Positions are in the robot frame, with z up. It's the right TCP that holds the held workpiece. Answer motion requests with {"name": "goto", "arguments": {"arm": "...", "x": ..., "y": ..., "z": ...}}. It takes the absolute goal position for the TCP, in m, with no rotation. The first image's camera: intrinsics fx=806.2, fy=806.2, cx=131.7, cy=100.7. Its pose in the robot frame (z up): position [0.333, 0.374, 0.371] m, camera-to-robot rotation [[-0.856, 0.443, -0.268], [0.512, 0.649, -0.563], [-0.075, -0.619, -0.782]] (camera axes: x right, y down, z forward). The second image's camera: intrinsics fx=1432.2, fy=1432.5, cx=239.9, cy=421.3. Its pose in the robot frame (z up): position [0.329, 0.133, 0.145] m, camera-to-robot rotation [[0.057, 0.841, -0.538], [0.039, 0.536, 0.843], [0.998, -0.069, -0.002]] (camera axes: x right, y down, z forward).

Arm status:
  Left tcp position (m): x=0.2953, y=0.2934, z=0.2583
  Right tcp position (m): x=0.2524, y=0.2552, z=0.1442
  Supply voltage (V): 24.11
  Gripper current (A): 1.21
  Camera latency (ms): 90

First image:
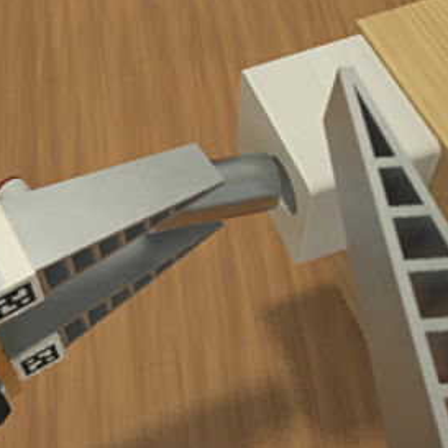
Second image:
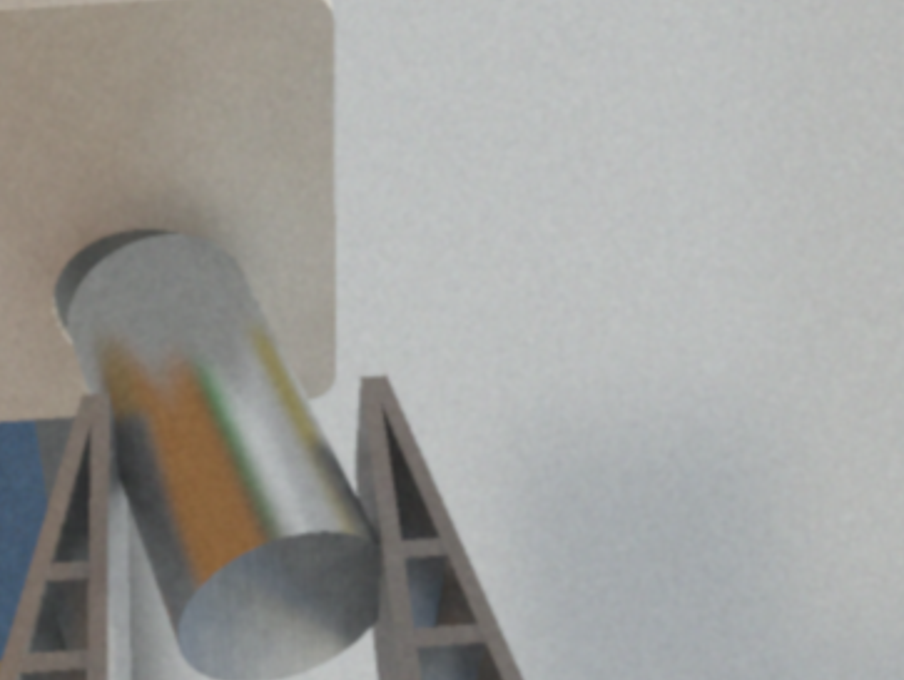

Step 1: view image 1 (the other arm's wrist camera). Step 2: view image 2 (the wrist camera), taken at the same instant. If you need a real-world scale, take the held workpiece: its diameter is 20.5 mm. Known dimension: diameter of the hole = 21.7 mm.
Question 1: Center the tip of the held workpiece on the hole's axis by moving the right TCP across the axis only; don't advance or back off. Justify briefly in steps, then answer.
Now at x=0.2524, y=0.2552, z=0.1442
Move by x=0.0007, y=0.0032, z=-0.0015
x: 0.2524 + 0.0007 = 0.2531
y: 0.2552 + 0.0032 = 0.2584
z: 0.1442 - 0.0015 = 0.1427
Answer: {"name": "goto", "arguments": {"arm": "right", "x": 0.2531, "y": 0.2584, "z": 0.1427}}
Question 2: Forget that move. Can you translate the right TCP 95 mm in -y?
{"name": "goto", "arguments": {"arm": "right", "x": 0.2524, "y": 0.1602, "z": 0.1442}}
